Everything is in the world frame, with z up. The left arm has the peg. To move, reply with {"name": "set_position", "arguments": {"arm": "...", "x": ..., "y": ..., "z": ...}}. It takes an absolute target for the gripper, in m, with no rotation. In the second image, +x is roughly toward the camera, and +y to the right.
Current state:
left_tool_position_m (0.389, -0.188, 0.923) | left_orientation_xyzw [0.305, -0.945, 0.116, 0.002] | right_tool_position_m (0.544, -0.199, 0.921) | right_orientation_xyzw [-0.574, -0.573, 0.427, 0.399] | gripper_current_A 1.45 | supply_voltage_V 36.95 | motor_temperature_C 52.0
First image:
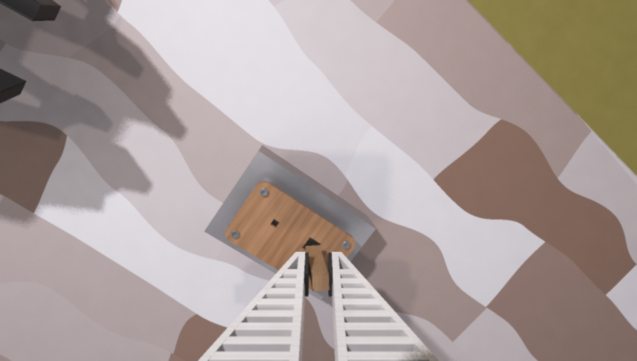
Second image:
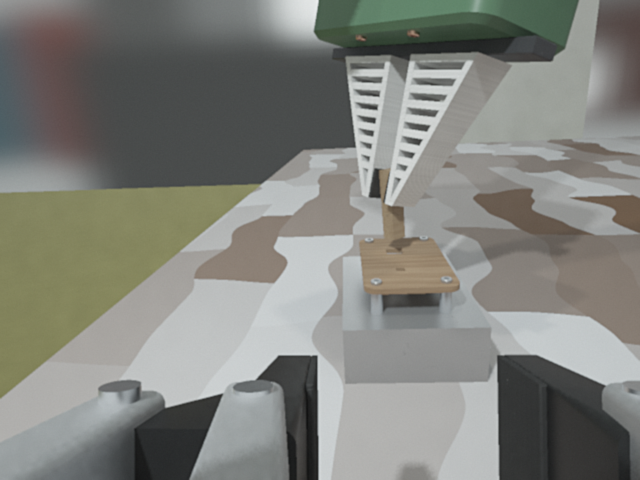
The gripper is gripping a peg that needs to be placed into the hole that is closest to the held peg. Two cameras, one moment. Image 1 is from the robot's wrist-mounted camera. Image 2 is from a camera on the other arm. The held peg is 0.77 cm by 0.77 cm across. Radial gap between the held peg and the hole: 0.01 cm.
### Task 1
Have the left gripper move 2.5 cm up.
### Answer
{"name": "set_position", "arguments": {"arm": "left", "x": 0.389, "y": -0.188, "z": 0.948}}
